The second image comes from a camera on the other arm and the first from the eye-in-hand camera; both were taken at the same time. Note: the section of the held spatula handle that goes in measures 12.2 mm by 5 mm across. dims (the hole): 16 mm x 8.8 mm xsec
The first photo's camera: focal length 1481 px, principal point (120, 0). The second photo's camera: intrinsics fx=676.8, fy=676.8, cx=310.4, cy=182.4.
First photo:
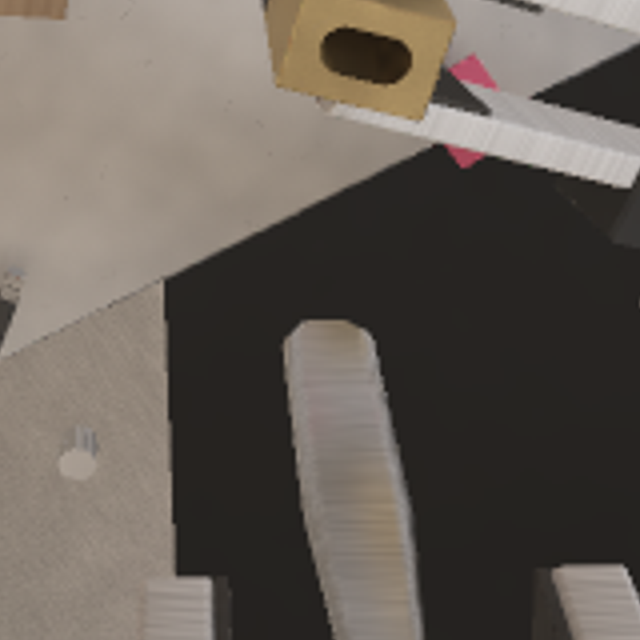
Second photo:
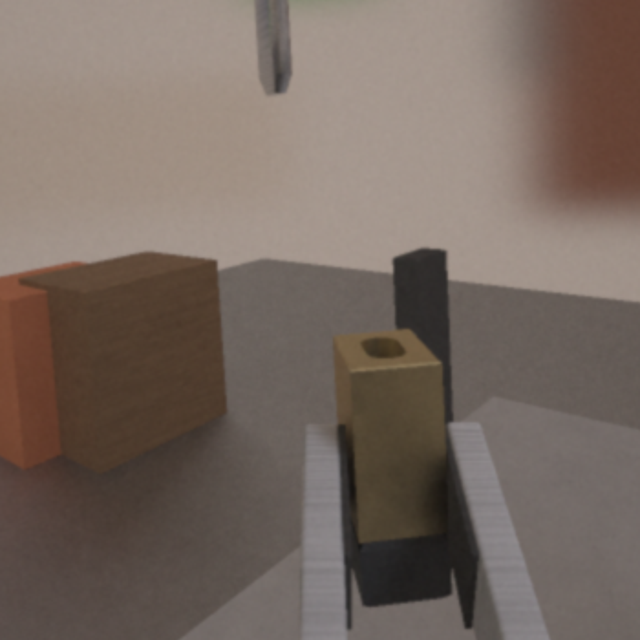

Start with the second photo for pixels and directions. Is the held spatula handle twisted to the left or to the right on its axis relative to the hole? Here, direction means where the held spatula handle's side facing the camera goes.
right
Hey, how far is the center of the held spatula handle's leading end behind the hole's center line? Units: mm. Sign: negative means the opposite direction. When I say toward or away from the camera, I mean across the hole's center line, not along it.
+4.2
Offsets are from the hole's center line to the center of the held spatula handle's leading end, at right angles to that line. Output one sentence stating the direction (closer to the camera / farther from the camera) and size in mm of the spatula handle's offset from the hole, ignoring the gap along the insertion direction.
The spatula handle is 4.2 mm farther from the camera.
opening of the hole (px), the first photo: (365, 56)
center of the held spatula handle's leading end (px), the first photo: (325, 329)
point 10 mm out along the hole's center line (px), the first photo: (373, 78)
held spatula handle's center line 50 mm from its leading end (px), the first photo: (370, 586)
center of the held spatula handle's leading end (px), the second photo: (276, 94)
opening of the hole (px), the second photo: (382, 347)
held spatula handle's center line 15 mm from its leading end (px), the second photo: (272, 27)
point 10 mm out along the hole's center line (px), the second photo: (380, 303)
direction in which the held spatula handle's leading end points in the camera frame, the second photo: [0.05, 1.00, 0.05]
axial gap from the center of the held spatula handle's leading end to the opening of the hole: 57.6 mm
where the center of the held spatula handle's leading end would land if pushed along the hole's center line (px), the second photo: (290, 346)
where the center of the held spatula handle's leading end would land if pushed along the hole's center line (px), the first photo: (294, 150)
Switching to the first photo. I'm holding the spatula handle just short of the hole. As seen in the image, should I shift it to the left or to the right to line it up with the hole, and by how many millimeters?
To the right, 15.7 mm
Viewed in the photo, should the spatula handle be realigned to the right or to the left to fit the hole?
Right
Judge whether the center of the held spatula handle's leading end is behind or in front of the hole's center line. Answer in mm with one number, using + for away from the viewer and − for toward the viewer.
+14.2
